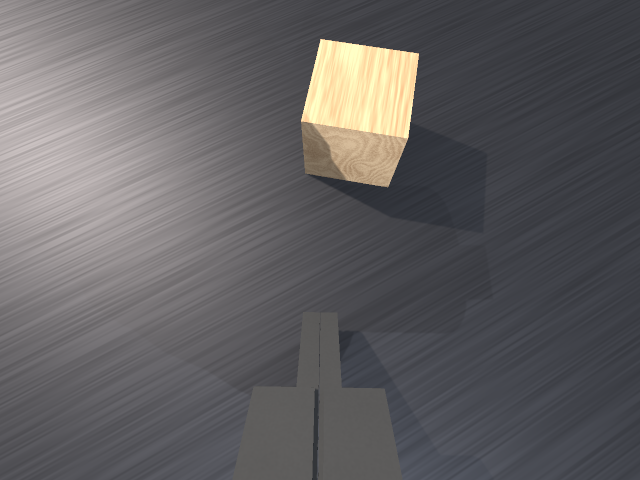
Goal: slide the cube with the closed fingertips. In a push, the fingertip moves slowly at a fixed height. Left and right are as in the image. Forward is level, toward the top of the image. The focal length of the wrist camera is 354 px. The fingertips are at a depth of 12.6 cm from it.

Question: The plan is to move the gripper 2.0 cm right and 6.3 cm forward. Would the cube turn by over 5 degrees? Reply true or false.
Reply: true
